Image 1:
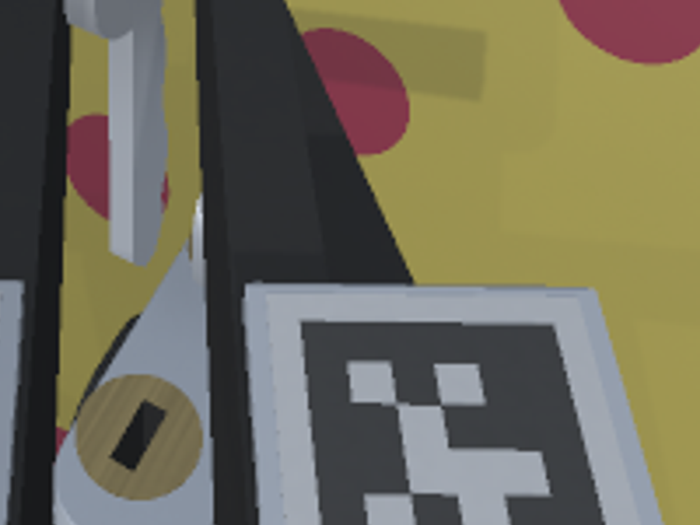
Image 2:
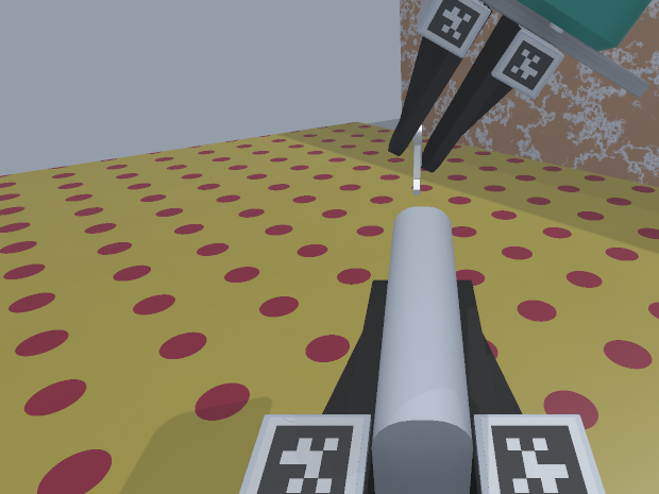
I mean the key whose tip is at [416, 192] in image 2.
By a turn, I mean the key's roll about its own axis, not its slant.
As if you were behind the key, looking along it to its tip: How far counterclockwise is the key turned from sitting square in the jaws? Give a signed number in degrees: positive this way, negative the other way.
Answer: -29

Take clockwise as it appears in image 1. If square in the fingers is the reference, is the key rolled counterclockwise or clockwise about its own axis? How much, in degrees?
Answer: Clockwise, 29°

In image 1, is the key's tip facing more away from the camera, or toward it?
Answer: Away

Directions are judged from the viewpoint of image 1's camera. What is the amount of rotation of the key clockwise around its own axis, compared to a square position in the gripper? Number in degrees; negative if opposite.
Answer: 29
